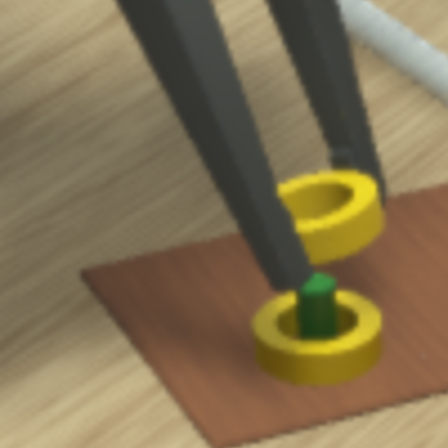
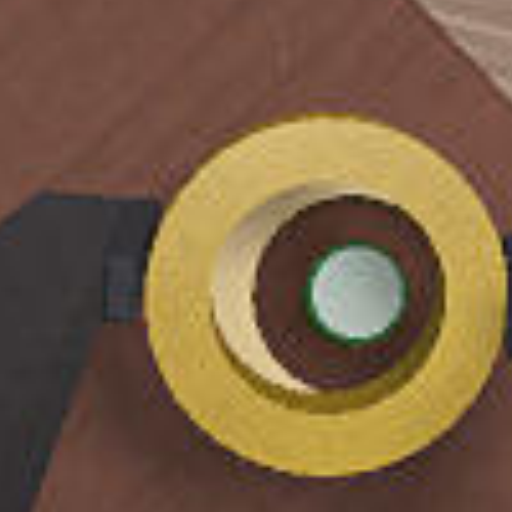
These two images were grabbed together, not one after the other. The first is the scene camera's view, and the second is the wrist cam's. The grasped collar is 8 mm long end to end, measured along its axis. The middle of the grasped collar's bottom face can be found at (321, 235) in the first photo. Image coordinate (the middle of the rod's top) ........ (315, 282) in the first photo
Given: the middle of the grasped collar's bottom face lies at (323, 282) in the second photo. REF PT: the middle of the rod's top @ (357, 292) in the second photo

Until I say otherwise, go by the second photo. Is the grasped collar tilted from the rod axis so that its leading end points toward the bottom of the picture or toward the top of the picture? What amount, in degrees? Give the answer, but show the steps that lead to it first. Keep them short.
Leading end at (323, 282)
10 mm back along its center line: (329, 303)
If it were straight, that would be at (327, 277)
The difference has a component of 25.6 px toward the bottom of the picture
At about 13.62 px/mm, that's 25.6 / 13.62 = 1.9 mm
Its back end leans asin(1.9 / 10) = 11° that way, so its leading end points toward the top of the picture
Answer: up, 11 degrees
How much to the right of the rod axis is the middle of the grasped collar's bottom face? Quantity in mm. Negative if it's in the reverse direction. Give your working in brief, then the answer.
Leading end at (323, 282), rod at (357, 292)
Gap along the axis ≈ 9.7 mm
Pushed straight on, it lands at (320, 286)
Its miss has a component of 37.2 px left
Scale that way ≈ 12.12 px/mm
Offset = 37.2 / 12.12 = 3.1 mm
Answer: -3.1
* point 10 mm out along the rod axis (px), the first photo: (313, 240)
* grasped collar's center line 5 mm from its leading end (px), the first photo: (315, 214)
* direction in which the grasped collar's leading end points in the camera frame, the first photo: [0.22, 0.88, 0.41]
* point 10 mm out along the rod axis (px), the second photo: (363, 288)
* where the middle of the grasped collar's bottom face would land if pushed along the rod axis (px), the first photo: (323, 276)
